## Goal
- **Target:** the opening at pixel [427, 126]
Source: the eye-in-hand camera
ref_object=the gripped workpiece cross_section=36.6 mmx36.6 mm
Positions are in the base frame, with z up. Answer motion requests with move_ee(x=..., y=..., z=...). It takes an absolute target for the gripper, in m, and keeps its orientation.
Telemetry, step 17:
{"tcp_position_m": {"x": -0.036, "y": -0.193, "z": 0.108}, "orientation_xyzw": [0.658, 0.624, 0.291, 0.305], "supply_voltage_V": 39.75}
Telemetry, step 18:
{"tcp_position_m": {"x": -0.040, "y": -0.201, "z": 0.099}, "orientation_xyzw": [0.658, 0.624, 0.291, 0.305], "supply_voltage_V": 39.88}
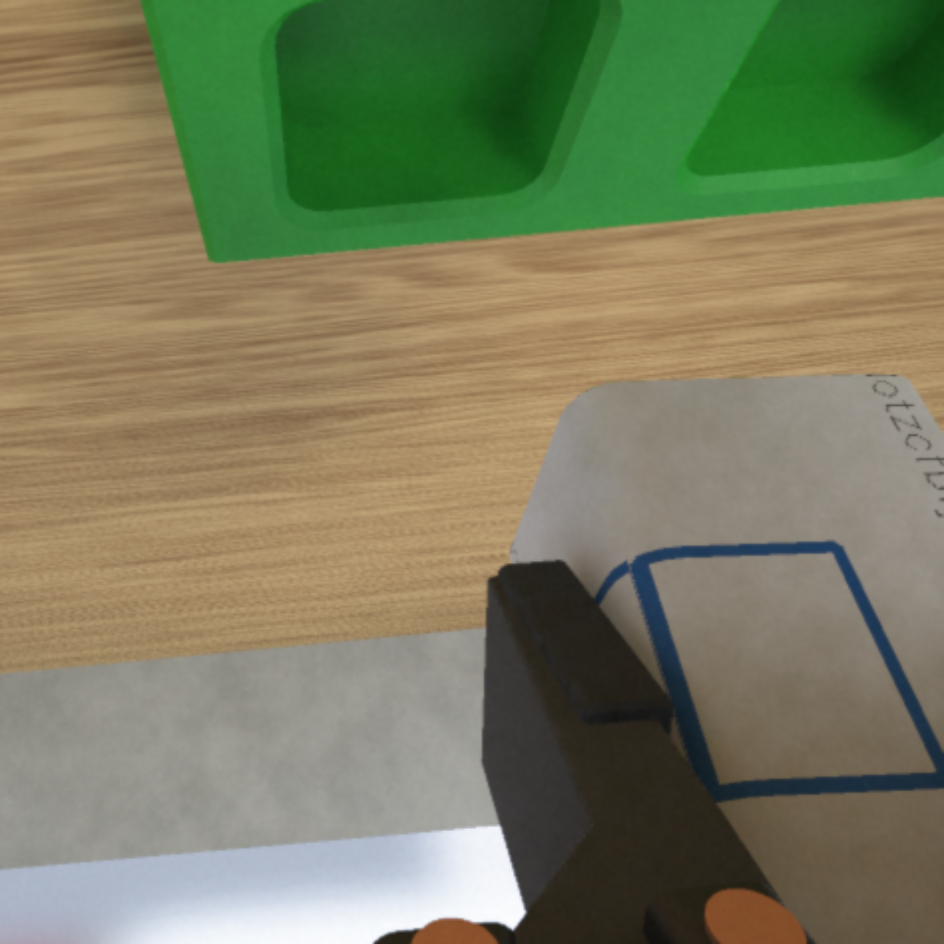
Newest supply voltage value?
39.88 V

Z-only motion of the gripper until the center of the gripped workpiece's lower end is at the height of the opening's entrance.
move_ee(x=-0.040, y=-0.201, z=0.048)

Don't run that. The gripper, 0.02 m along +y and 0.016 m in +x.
move_ee(x=-0.024, y=-0.181, z=0.099)

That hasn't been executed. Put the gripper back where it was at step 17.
move_ee(x=-0.036, y=-0.193, z=0.108)
